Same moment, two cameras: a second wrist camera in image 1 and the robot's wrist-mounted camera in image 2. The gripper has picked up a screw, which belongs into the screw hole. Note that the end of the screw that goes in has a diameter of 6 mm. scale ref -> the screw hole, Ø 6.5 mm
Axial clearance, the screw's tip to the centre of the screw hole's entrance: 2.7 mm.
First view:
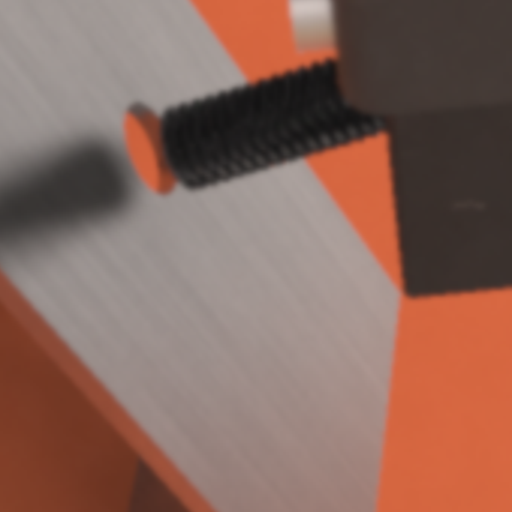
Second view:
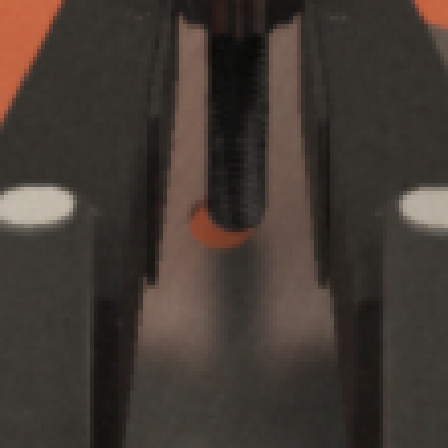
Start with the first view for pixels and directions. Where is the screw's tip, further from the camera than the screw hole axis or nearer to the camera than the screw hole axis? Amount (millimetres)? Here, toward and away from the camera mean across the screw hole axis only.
Nearer, 1.6 mm
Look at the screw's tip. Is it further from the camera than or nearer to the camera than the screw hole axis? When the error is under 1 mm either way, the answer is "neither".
Nearer
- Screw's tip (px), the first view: (179, 150)
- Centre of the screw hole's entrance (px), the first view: (151, 148)
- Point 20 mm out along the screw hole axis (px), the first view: (414, 57)
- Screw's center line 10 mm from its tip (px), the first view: (314, 108)
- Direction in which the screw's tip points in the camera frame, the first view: [-0.92, 0.21, 0.34]
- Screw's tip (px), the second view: (236, 209)
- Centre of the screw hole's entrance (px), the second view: (221, 220)
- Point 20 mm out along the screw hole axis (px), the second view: (221, 71)
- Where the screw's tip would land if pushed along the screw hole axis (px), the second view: (236, 229)
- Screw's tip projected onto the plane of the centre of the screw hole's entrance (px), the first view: (144, 162)
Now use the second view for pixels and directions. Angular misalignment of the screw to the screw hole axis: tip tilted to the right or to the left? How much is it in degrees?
0 degrees
